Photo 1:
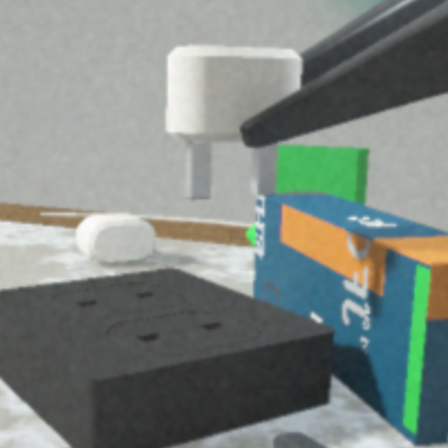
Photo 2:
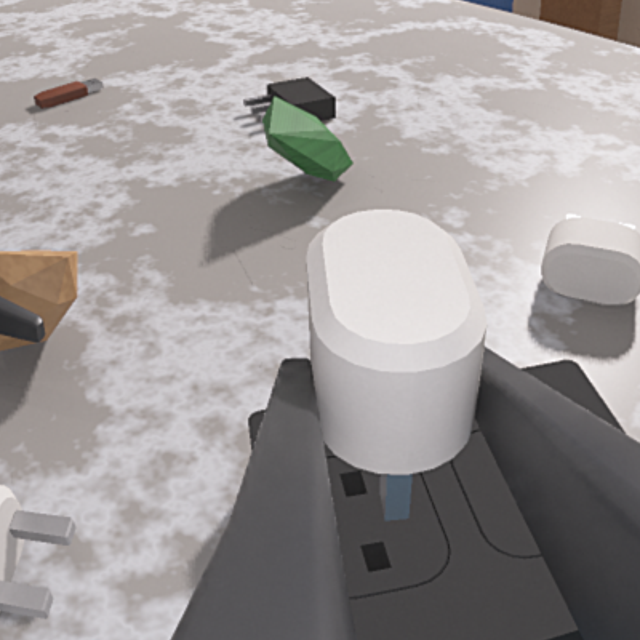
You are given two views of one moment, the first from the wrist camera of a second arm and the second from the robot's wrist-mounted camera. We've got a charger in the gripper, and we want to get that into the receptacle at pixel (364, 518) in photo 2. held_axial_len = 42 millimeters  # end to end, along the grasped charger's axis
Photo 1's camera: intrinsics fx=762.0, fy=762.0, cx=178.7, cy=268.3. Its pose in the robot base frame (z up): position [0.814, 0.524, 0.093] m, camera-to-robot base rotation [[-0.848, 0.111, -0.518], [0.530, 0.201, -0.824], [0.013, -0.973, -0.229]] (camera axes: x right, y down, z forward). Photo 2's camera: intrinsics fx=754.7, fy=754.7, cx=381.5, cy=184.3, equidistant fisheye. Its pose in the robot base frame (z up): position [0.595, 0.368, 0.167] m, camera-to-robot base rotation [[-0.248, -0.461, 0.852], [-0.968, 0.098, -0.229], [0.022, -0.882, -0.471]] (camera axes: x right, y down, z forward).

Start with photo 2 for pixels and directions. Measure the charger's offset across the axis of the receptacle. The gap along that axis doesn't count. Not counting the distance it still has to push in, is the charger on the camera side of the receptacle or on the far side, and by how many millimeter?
On the camera side, 15 mm.
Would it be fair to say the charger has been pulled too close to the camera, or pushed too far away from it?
pulled
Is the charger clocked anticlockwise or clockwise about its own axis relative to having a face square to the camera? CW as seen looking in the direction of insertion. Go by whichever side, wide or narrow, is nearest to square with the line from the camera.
anticlockwise
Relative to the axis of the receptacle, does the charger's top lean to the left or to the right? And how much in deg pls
0.0°
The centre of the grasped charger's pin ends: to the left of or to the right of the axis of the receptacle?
right
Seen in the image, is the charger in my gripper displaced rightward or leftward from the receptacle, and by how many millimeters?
Rightward, 4 mm
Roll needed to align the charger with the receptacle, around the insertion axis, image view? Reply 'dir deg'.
ccw 6.7
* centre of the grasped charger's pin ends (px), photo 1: (231, 197)
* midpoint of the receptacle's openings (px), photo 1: (183, 331)
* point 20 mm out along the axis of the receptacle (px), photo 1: (184, 265)
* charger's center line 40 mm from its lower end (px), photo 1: (235, 56)
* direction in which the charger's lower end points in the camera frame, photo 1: [-0.01, 0.97, 0.23]
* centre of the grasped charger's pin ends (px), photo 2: (385, 459)
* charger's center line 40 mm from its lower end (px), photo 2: (391, 279)
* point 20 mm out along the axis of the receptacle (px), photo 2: (364, 463)
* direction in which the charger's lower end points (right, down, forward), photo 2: [-0.02, 0.88, 0.47]
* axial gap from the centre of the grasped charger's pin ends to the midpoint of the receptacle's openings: 39 mm
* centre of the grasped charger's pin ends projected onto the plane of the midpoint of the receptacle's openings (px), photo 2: (380, 574)
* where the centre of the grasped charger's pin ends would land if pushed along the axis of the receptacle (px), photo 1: (227, 323)
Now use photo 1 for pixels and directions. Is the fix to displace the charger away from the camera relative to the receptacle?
No
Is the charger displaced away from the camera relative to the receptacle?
Yes
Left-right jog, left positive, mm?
13 mm
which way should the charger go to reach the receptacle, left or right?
left
